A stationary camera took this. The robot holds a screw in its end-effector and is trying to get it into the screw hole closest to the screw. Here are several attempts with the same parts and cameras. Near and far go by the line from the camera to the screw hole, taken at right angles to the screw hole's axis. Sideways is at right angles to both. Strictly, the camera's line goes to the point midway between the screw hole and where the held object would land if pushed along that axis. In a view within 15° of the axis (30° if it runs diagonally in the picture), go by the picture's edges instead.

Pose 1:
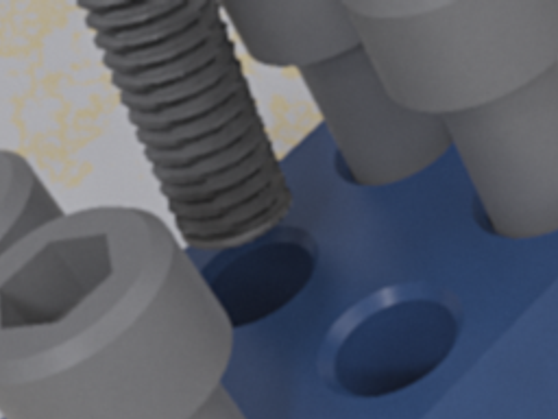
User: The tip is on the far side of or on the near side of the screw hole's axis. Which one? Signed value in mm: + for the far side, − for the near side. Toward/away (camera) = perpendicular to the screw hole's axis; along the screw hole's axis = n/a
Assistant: 4
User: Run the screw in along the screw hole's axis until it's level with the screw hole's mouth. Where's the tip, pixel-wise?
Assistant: (260, 255)

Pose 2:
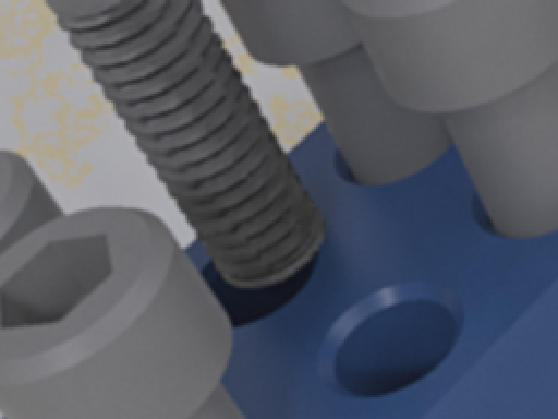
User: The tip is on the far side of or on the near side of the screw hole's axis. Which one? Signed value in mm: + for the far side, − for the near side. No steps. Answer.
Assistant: 3
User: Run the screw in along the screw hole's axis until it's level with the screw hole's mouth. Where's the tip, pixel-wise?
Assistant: (274, 250)

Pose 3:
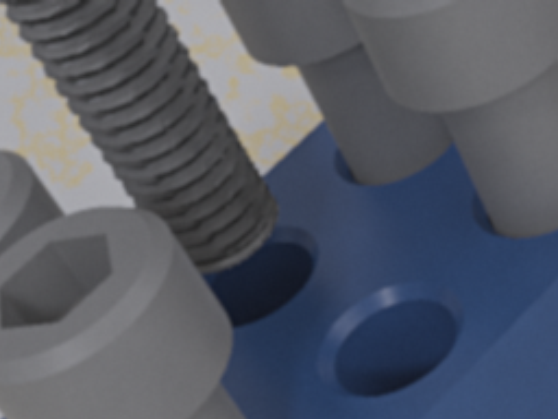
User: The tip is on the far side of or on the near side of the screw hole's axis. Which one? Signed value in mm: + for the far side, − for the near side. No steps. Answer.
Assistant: 0
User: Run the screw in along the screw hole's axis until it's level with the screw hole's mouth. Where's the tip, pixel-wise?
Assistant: (253, 276)

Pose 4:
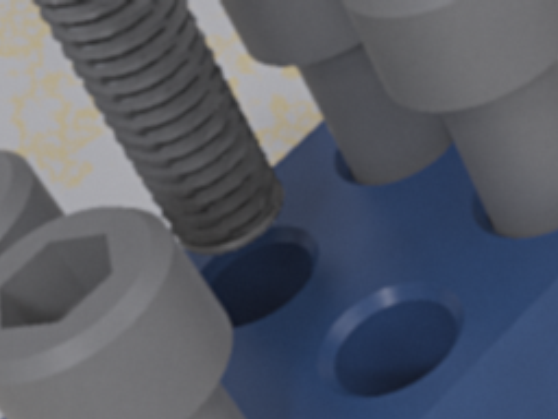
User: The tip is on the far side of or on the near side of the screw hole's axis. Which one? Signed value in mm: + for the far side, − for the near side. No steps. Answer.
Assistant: 5
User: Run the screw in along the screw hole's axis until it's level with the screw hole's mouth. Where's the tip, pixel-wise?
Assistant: (255, 254)

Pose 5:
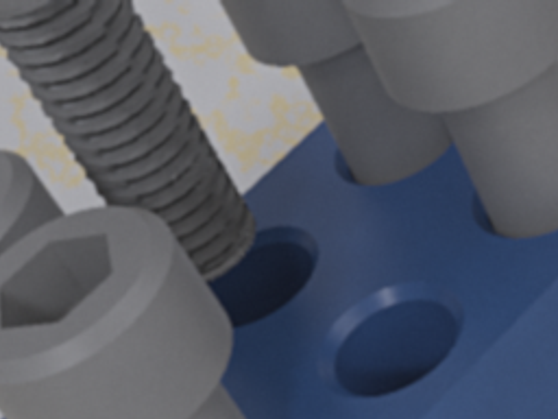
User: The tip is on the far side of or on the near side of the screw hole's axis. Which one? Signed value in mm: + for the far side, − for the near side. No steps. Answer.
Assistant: 6
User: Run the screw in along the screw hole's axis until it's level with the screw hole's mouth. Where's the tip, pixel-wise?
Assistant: (221, 274)
